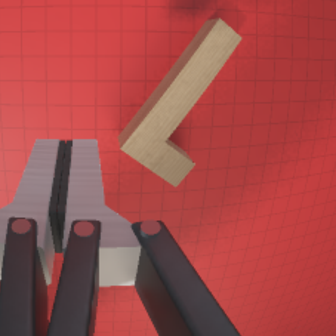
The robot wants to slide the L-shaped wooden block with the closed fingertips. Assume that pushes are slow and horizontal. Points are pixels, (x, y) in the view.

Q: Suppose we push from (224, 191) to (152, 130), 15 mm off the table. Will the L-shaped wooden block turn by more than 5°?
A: Yes
